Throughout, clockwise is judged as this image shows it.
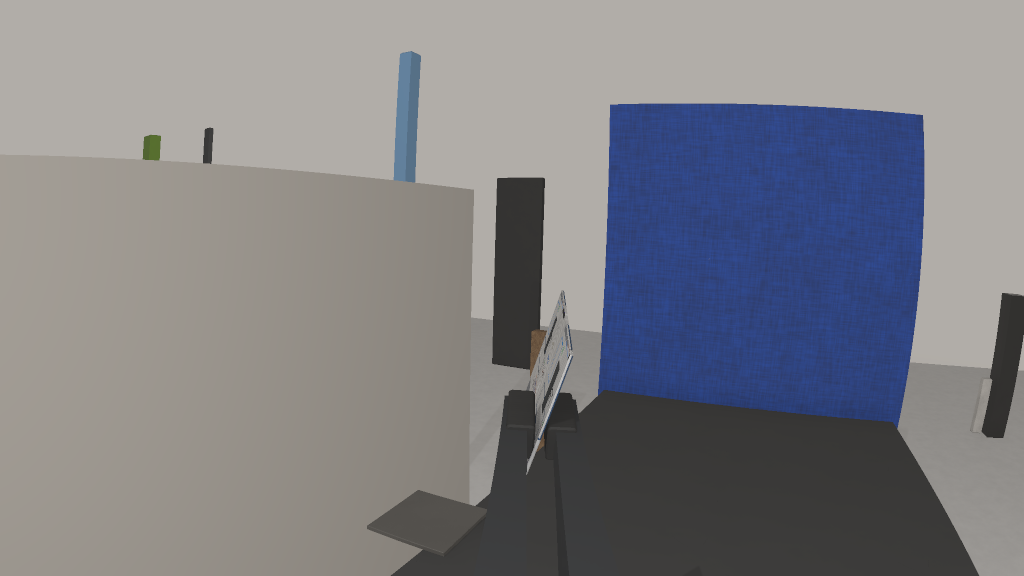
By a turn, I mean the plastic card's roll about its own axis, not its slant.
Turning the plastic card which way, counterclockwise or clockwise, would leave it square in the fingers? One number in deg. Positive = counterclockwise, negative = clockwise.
15
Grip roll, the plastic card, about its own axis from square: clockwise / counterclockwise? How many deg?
15° clockwise
